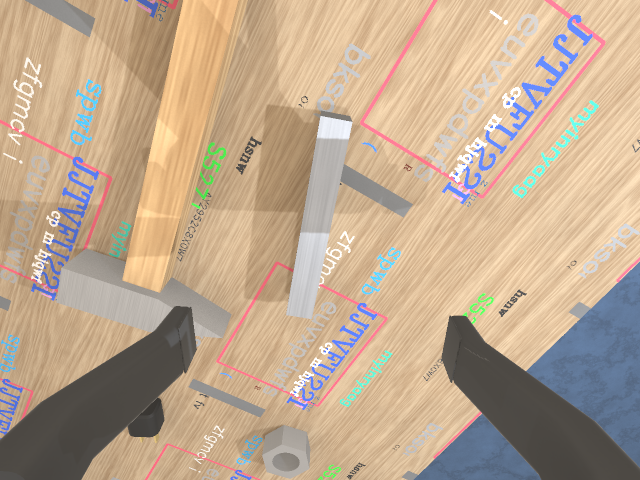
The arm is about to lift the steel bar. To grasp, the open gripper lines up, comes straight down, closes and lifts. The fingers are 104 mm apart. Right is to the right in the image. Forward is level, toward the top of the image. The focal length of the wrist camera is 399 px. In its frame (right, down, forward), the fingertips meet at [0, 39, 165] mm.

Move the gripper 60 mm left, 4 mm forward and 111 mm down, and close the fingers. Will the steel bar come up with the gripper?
No

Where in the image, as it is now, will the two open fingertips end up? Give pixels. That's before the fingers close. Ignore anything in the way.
[154, 220] and [310, 225]

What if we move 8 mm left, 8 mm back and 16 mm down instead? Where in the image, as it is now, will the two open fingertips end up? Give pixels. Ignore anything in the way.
[189, 321] and [415, 329]

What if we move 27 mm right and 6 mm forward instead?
[257, 317] and [513, 325]
